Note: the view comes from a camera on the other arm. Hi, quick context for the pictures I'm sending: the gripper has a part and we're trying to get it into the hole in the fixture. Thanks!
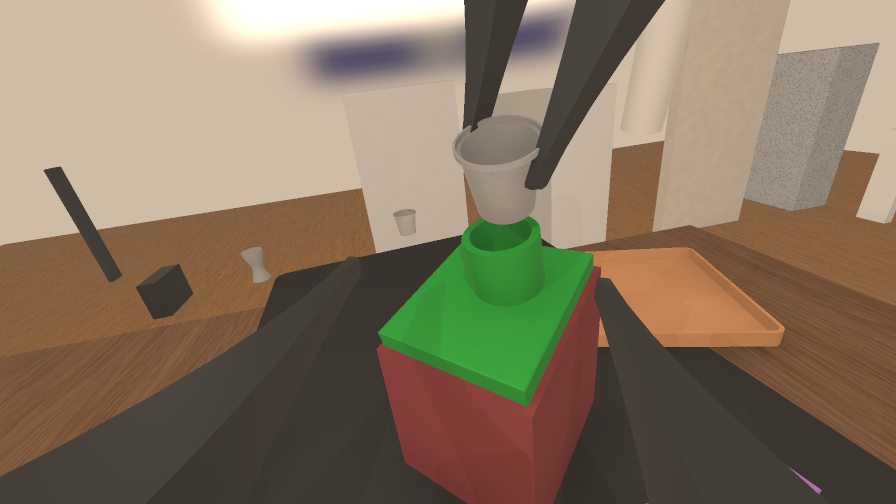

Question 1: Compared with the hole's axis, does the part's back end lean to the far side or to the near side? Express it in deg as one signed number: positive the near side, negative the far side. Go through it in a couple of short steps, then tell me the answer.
If it were straight, the part would be seen about 62° from end-on
It's seen about 49° from end-on
Its back end leans 62 - 49 = 13° to the near side, so its leading end points to the far side
Answer: 13
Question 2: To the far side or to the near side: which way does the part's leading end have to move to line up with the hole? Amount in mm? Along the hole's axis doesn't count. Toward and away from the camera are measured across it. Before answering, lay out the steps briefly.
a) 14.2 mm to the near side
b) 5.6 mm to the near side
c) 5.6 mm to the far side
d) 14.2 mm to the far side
Leading end at (505, 204), hole at (499, 232)
Gap along the axis ≈ 9.5 mm
Pushed straight in, it lands at (508, 224)
Its miss has a component of 6.9 px to the far side
Scale that way ≈ 1.24 px/mm
Offset = 6.9 / 1.24 = 5.6 mm
Answer: b
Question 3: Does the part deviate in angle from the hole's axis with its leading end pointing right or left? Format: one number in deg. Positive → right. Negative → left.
-1
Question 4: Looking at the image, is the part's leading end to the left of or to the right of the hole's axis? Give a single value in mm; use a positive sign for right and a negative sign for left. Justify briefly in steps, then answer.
Leading end at (505, 204), hole at (499, 232)
Gap along the axis ≈ 9.5 mm
Pushed straight in, it lands at (508, 224)
Its miss has a component of 10.3 px right
Scale that way ≈ 2.42 px/mm
Offset = 10.3 / 2.42 = 4.3 mm
Answer: 4.3
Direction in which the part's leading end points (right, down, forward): [0.21, 0.66, 0.72]
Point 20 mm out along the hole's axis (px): (492, 189)
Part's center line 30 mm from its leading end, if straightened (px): (494, 131)
